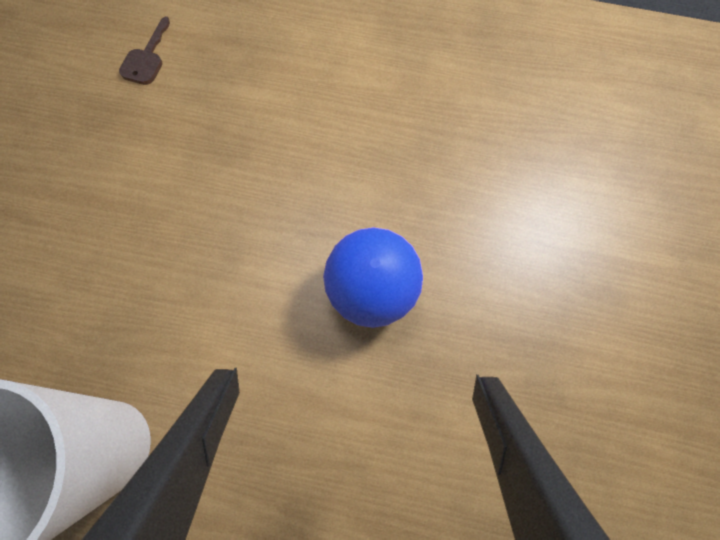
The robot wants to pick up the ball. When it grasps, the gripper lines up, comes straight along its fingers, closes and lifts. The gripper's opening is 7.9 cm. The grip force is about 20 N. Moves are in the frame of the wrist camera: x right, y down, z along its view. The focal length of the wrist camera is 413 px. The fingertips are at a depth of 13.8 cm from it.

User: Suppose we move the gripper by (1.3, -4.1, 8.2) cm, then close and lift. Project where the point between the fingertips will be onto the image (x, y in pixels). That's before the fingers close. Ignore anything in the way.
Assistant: (382, 263)

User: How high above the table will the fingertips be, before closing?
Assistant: 3.7 cm

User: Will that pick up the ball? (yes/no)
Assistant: yes

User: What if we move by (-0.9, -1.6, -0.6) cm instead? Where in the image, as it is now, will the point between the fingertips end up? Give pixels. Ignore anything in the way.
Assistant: (327, 337)

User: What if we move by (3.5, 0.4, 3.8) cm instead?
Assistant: (439, 368)

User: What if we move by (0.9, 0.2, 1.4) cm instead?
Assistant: (380, 378)

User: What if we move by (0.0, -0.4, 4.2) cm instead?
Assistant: (357, 347)

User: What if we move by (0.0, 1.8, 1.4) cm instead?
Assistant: (356, 420)

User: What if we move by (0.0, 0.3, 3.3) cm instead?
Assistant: (357, 368)

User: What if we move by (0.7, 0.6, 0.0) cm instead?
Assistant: (377, 402)
